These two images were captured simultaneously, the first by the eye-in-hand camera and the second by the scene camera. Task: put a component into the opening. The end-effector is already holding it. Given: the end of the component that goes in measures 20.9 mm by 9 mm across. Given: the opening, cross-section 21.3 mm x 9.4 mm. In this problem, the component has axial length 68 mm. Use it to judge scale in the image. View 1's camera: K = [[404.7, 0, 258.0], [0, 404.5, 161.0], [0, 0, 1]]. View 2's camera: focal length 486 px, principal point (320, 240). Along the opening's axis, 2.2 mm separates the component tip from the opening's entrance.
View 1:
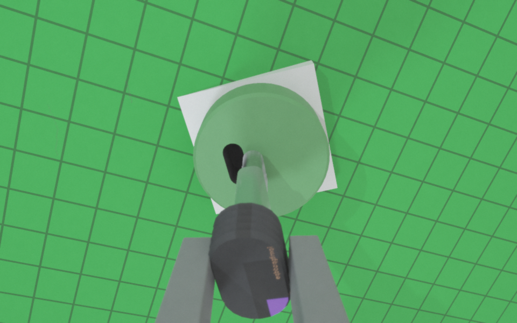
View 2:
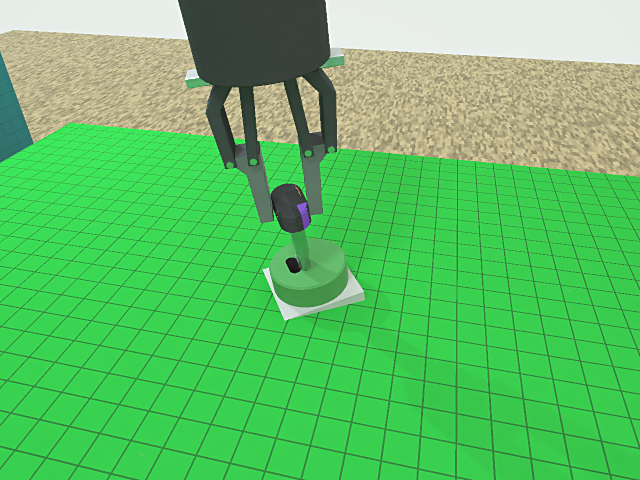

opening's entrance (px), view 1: (236, 164)
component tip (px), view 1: (255, 168)
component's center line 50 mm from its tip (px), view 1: (252, 243)
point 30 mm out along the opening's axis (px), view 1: (232, 195)
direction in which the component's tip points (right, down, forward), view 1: [0.02, -0.51, 0.86]
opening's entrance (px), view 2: (293, 265)
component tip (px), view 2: (303, 262)
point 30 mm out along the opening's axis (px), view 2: (286, 236)
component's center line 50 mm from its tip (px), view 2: (292, 217)
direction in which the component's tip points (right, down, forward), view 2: [0.14, 0.70, 0.70]
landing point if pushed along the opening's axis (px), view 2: (304, 264)
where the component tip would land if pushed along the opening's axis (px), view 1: (255, 166)
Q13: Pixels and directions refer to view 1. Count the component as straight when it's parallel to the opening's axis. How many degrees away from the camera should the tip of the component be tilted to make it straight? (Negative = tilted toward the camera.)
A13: 7.5°
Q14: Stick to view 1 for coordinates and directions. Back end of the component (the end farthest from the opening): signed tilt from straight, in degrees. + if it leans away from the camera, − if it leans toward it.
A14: 7.5°
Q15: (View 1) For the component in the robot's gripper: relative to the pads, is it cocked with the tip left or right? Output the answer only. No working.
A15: right
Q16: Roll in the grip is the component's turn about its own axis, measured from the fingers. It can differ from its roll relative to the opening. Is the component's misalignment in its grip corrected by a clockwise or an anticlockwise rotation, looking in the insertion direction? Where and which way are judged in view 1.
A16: Clockwise
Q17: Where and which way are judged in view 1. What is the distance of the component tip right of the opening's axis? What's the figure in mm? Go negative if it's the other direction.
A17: +9.1
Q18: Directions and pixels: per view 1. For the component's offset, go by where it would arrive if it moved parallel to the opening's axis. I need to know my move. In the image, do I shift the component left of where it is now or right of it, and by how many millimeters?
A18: Left of it, 9.1 mm
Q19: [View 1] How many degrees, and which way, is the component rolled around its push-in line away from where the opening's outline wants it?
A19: 3.1° clockwise.
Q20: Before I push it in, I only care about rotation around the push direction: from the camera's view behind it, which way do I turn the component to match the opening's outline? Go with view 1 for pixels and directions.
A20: Counterclockwise
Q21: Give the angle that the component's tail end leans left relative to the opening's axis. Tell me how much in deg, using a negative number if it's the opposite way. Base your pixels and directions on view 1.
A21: +0.3
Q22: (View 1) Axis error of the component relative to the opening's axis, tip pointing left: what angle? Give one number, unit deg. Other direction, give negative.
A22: -0.3
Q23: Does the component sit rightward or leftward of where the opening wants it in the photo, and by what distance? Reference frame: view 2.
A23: Rightward, 8.9 mm
